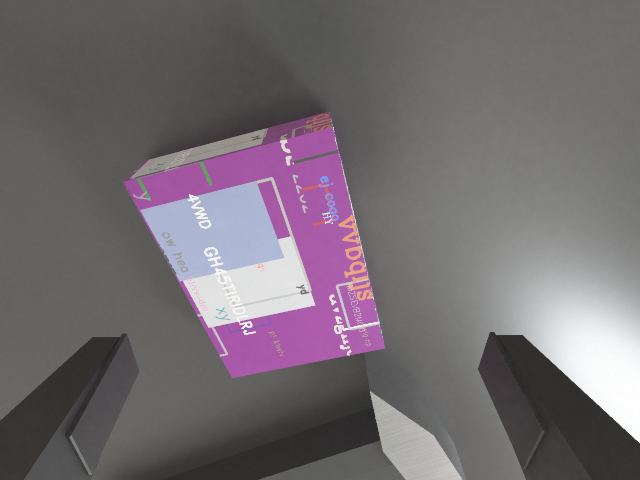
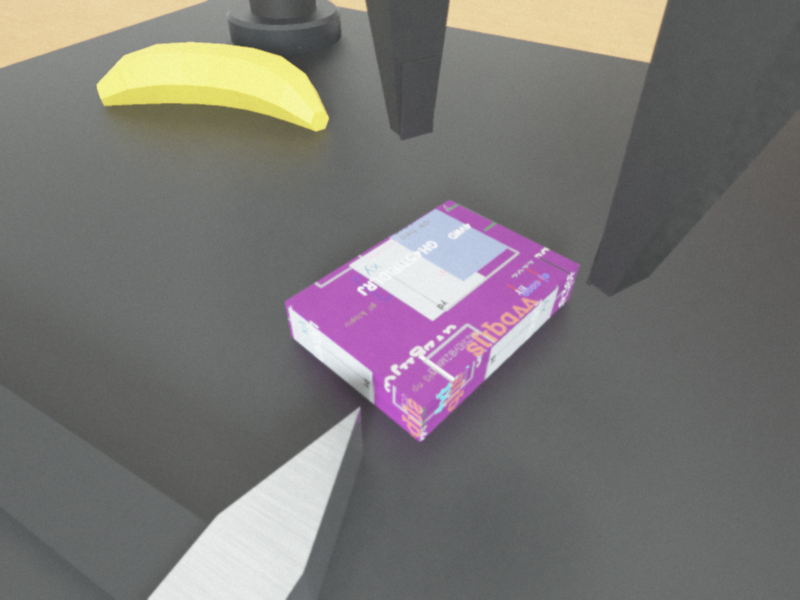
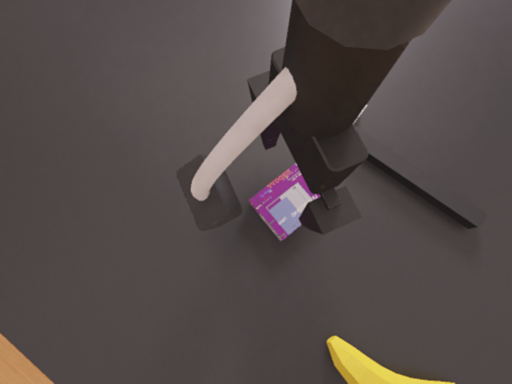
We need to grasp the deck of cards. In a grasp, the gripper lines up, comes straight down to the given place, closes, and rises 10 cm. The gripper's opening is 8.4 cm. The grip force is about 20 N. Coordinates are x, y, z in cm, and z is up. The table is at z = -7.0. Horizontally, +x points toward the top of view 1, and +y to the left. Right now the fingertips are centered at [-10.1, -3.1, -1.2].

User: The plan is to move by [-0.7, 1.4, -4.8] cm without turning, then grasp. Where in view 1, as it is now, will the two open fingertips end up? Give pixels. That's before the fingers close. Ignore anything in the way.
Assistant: [150, 262] and [389, 262]

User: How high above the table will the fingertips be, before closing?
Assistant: 1.1 cm

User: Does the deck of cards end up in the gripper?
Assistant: Yes.
